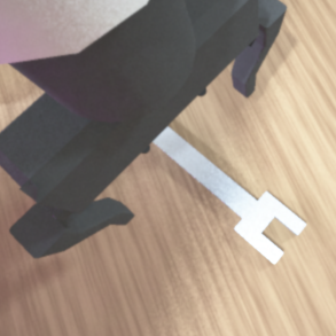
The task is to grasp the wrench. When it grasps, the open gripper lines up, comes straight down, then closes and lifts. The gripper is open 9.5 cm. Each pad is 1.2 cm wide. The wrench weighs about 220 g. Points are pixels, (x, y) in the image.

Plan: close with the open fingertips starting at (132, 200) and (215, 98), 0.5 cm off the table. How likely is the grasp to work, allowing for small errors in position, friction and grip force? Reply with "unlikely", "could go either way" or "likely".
likely
